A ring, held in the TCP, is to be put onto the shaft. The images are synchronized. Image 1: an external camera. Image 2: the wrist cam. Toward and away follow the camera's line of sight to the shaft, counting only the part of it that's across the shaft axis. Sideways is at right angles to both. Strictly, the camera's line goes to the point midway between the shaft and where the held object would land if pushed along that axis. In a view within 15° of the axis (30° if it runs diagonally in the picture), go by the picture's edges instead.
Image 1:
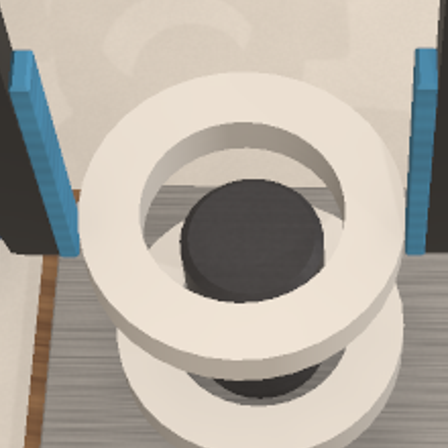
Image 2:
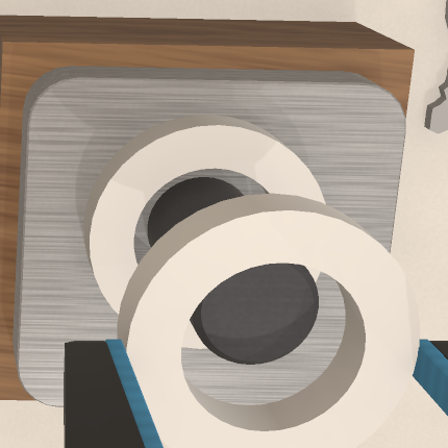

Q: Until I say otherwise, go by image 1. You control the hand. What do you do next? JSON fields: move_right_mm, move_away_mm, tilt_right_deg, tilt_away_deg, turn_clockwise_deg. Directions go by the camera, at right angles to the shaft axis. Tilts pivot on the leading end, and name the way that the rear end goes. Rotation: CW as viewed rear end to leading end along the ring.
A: {"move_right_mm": 1.0, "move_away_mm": 1.0, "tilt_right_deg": -2, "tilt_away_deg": 1, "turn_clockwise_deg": 0}
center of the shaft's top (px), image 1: [251, 237]
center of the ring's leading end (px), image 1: [243, 234]
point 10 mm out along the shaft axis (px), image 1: [247, 200]
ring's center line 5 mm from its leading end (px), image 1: [242, 217]
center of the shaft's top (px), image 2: [257, 310]
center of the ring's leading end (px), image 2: [257, 325]
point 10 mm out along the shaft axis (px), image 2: [279, 342]
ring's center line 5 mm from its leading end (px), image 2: [269, 342]
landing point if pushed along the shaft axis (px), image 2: [251, 317]
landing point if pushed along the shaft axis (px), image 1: [244, 244]
